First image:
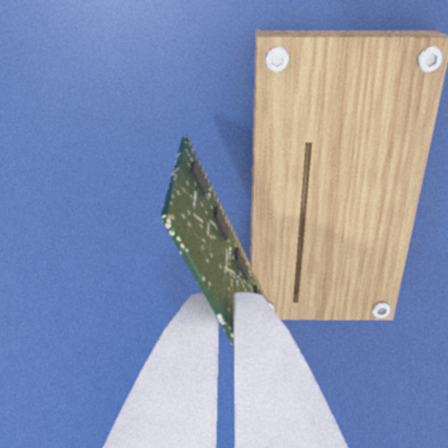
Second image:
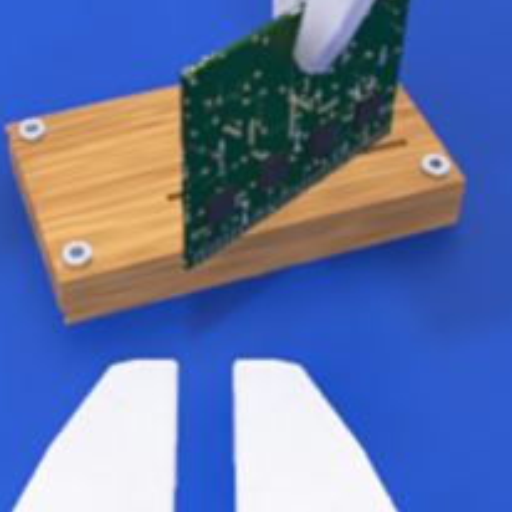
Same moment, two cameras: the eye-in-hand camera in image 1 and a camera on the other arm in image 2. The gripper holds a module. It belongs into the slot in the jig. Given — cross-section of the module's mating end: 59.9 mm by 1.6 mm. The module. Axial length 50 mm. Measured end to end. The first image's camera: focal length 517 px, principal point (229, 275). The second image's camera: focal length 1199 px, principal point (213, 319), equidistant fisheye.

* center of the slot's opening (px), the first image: (301, 229)
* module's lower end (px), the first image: (228, 226)
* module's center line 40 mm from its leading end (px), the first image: (227, 303)
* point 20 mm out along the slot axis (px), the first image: (308, 260)
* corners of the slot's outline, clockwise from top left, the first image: (305, 143), (312, 143), (298, 301), (292, 301)
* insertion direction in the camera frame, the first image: [0.01, -0.54, 0.84]
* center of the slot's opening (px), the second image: (290, 168)
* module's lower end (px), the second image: (293, 196)
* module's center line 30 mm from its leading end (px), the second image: (301, 86)
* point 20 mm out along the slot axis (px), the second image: (294, 104)
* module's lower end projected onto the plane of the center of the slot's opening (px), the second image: (288, 252)
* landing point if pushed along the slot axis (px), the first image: (229, 202)
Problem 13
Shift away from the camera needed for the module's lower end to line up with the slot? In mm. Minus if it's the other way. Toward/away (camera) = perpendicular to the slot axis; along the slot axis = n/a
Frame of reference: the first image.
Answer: 14
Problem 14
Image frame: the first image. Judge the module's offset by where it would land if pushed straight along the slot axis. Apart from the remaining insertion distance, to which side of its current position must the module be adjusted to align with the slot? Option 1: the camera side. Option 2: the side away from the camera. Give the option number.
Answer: 2
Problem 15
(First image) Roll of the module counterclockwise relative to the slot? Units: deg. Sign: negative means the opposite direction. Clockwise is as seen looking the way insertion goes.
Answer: 24
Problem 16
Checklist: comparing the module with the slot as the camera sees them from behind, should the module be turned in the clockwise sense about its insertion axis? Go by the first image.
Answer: Yes
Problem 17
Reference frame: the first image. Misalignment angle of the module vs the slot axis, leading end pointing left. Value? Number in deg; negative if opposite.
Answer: 0
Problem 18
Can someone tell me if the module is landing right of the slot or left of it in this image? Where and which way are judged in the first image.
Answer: It's landing left of it.
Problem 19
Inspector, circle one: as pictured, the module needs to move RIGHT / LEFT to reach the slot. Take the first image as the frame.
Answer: Right
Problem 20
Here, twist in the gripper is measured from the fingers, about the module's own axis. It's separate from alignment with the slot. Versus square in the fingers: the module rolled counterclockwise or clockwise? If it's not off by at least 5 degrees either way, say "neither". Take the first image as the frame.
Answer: counterclockwise
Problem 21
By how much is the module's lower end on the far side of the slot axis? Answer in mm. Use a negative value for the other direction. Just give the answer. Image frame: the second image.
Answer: -26
